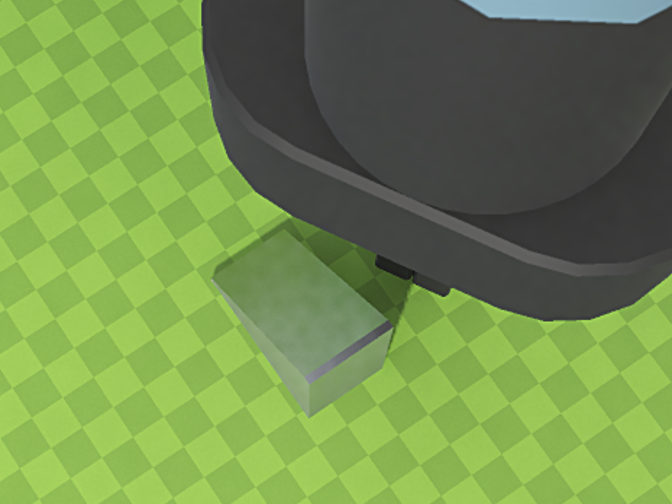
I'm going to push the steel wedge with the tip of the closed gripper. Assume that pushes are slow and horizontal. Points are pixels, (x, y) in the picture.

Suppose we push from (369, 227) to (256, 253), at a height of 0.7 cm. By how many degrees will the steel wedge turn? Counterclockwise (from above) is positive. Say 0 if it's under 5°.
36
